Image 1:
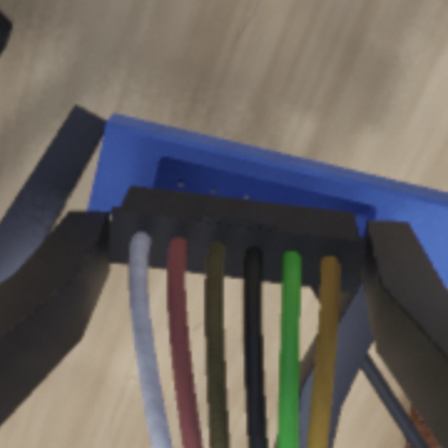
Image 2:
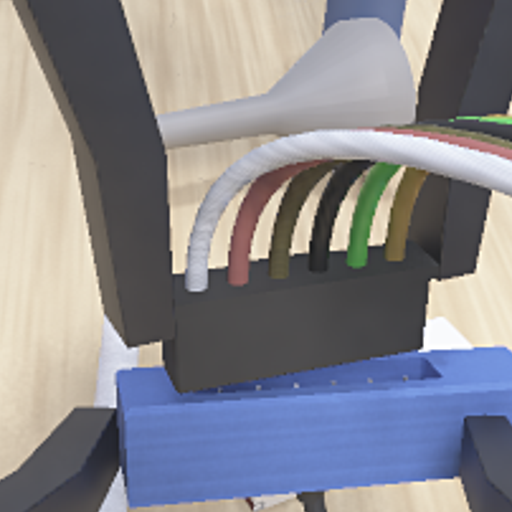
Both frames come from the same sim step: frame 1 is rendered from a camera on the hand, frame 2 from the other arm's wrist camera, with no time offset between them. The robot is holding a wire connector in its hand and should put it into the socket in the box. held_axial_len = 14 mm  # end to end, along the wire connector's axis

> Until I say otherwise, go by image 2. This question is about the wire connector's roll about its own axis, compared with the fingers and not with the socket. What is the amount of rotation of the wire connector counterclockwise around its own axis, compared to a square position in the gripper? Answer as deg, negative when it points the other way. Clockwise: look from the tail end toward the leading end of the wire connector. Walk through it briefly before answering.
Across its leading end, its midline runs from [169, 380] to [412, 336]
Square in the fingers, that would run from [173, 386] to [406, 331]
So it's rolled about 5° clockwise
Answer: -5

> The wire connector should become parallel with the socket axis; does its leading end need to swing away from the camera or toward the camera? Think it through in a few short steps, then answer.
If it were straight, the wire connector would be seen about 68° from end-on
It's seen about 58° from end-on
Its tail end leans 68 - 58 = 10° toward the camera, so its leading end points away from the camera
Answer: Toward

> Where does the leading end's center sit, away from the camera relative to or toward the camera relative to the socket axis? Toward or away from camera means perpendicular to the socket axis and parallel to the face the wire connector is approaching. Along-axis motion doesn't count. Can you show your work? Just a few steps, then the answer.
Leading end at [295, 357], socket at [315, 374]
Gap along the axis ≈ 4.3 mm
Pushed straight in, it lands at [294, 384]
Its miss has a component of 9.9 px toward the camera
Scale that way ≈ 2.56 px/mm
Offset = 9.9 / 2.56 = 3.9 mm
Answer: Toward

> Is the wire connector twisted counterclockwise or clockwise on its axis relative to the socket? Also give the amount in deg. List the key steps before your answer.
Across its leading end, its midline runs from [169, 380] to [412, 336]
Matched to the socket, that would run from [166, 371] to [418, 344]
So it's rolled about 7° counterclockwise
Answer: Counterclockwise, 7°
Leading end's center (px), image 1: [238, 221]
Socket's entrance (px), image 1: [263, 205]
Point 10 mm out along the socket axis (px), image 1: [267, 216]
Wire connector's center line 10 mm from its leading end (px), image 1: [236, 242]
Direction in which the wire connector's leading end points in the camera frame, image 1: [0.09, -0.34, 0.94]
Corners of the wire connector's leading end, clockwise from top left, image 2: [161, 365], [400, 323], [424, 350], [177, 395]
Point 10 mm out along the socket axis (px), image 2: [318, 314]
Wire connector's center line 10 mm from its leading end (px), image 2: [297, 298]
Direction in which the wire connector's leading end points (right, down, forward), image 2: [-0.03, 0.81, 0.58]
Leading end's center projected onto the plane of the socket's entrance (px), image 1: [237, 216]

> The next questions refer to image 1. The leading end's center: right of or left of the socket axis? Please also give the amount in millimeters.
Left, 4.6 mm

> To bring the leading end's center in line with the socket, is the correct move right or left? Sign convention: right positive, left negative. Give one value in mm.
+4.6

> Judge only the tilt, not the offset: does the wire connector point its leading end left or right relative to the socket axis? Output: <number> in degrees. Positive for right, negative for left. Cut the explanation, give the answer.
+5
